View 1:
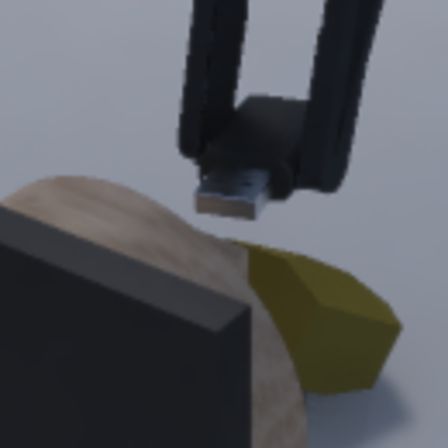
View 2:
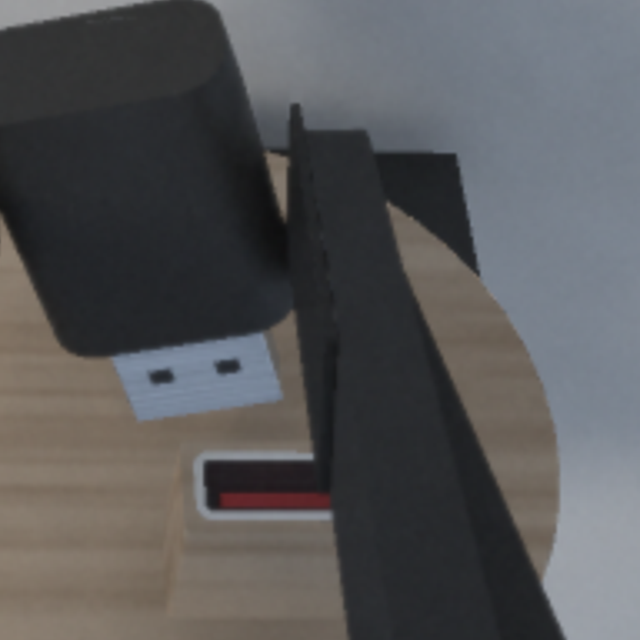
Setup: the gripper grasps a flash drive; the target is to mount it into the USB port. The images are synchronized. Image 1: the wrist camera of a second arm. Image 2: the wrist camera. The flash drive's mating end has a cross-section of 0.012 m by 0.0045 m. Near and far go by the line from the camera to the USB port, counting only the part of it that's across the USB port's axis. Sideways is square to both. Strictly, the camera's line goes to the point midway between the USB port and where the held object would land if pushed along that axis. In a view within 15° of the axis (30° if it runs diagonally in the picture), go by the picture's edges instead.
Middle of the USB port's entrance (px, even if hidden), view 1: [209, 255]
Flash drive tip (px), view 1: [224, 207]
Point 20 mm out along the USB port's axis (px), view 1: [275, 207]
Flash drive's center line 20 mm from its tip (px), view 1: [257, 159]
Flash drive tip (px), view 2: [208, 389]
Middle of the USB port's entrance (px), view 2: [276, 486]
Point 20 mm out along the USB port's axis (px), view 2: [312, 353]
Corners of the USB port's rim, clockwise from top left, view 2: [202, 459], [345, 461], [352, 512], [205, 511]
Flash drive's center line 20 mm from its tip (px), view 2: [152, 235]
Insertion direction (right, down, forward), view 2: [-0.09, 0.65, 0.75]
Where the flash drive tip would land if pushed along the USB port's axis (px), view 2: [189, 484]
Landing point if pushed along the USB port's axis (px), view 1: [175, 242]
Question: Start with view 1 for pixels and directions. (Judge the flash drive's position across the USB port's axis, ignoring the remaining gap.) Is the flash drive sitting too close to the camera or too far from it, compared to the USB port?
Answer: Too far
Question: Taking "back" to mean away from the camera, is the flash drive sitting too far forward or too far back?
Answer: too far back
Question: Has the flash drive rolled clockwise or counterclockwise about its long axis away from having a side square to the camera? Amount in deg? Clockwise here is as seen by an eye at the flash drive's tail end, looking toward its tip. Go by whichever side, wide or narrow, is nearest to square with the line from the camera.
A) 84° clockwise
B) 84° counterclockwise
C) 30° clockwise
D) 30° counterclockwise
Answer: C
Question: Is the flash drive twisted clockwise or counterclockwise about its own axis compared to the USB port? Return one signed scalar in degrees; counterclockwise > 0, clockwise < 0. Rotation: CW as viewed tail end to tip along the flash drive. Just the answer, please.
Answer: -2
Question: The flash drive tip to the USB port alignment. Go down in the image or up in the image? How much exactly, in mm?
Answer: Down, 5.4 mm
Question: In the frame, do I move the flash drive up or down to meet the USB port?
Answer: down
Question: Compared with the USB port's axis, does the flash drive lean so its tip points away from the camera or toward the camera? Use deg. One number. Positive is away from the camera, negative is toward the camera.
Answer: -14
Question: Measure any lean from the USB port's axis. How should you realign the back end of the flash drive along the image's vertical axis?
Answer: Tilt it down
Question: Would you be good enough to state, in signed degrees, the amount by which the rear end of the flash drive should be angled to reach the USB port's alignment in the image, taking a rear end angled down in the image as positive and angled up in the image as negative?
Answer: +12°
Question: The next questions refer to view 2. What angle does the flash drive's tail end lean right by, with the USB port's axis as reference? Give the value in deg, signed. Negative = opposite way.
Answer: -18
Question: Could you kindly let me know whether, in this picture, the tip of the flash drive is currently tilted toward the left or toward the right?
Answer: The tip is tilted toward the right.
